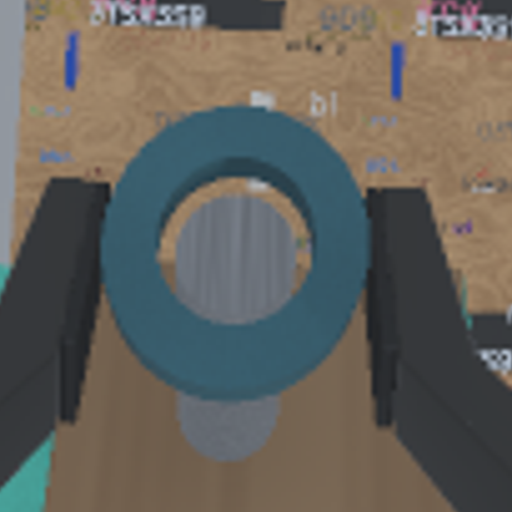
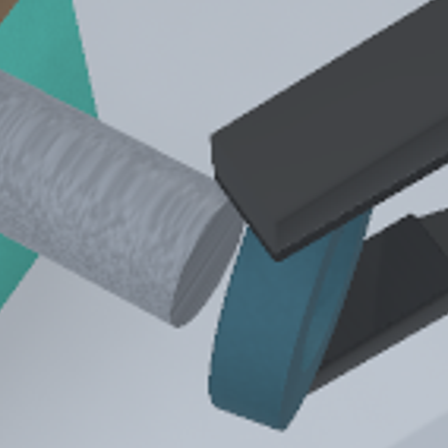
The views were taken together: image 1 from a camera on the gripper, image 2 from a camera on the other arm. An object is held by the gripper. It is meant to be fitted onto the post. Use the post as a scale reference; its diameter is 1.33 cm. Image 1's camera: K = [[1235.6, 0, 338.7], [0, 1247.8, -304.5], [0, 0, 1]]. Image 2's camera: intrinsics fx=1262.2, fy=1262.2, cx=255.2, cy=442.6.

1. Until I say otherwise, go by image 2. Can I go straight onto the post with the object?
Not yet. Tilt the object's back end 8.6° down in the image and 3.5° toward the camera, pivoting on its leading end. Move the object 2.2 mm down in the image. Then slide it straight on.
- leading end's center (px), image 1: (235, 256)
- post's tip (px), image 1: (236, 252)
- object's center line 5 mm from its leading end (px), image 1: (236, 241)
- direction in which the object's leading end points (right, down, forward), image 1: [-0.08, 0.64, 0.77]
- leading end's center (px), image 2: (264, 262)
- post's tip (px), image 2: (209, 261)
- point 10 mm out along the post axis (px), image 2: (306, 312)
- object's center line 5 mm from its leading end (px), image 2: (316, 280)
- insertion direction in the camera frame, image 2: [-0.86, -0.48, 0.17]
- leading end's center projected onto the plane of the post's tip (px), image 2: (223, 241)
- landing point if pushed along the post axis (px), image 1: (234, 274)
